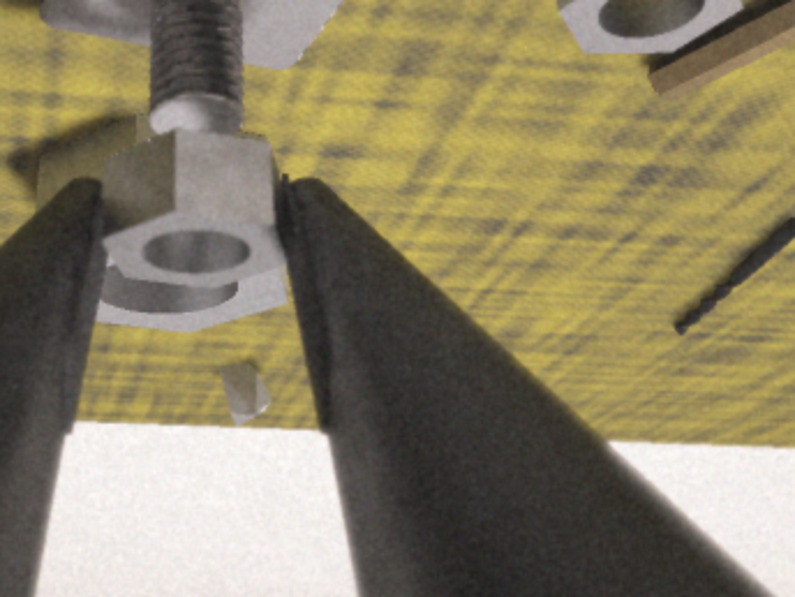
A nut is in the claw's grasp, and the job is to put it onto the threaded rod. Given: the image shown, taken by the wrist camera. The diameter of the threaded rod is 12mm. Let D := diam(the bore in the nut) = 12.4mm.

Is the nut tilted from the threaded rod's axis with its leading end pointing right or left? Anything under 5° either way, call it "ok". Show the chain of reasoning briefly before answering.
Leading end at [195, 170]
10 mm back along its center line: [195, 250]
If it were straight, that would be at [195, 250]
The difference has a component of 0.2 px right
At about 8.89 px/mm, that's 0.2 / 8.89 = 0.0 mm
Its tail end leans asin(0.0 / 10) = 0° that way
Final answer: ok
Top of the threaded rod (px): [196, 123]
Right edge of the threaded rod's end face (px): [244, 122]
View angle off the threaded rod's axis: 61°
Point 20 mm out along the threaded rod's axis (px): [196, 281]
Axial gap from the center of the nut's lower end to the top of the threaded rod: 6.4 mm
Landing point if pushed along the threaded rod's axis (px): [195, 123]
